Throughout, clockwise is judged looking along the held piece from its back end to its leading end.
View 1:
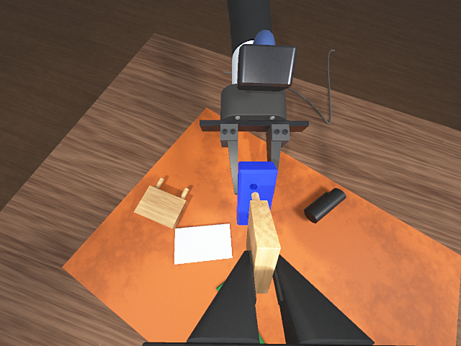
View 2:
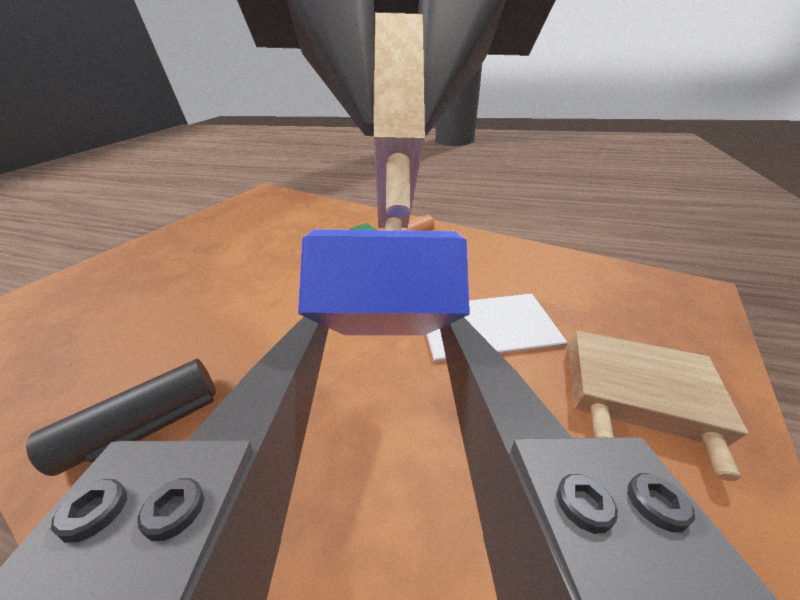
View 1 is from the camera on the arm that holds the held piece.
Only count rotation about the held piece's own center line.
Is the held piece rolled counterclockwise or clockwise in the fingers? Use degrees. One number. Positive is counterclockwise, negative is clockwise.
0.0
